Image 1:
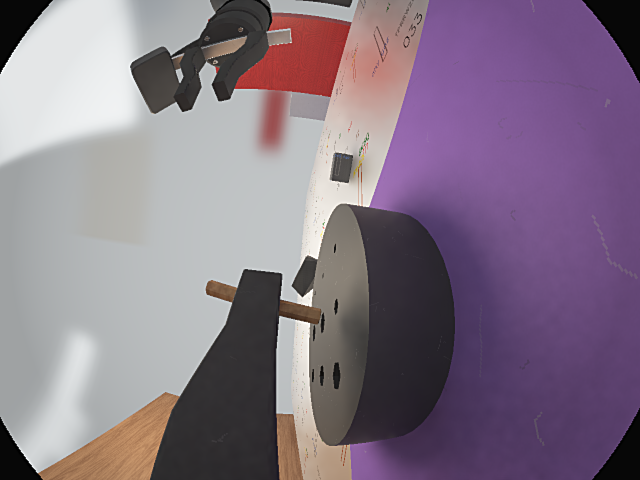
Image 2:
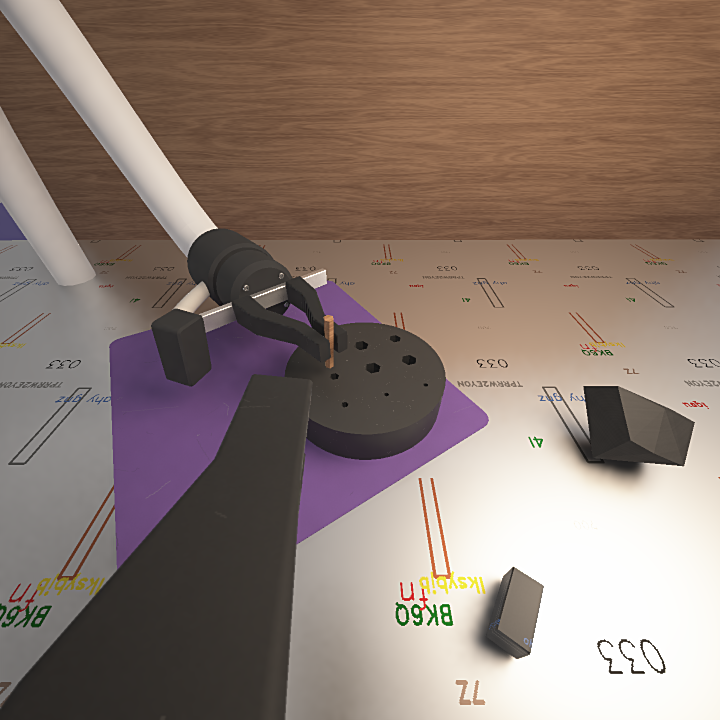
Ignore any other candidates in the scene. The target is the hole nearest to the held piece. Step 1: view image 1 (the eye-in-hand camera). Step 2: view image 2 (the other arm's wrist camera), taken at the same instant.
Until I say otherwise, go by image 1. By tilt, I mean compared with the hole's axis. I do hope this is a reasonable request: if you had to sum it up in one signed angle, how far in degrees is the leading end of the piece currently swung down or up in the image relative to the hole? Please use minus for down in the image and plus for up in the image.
-8.7°

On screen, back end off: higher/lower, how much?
Higher, 8.7°

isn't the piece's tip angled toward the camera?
yes

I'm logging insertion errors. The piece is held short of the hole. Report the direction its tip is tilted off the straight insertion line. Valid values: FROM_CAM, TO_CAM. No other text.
TO_CAM

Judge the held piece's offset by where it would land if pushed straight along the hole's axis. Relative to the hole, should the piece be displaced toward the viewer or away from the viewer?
Away from the viewer

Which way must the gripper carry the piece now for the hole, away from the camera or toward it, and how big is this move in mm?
Away from the camera, 3.7 mm.

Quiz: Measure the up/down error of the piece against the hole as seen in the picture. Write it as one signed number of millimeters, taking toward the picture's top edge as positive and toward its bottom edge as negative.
-5.0 mm

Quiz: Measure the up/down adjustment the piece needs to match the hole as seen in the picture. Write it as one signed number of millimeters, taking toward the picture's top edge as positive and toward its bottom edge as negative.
+5.0 mm

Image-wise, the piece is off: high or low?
Low
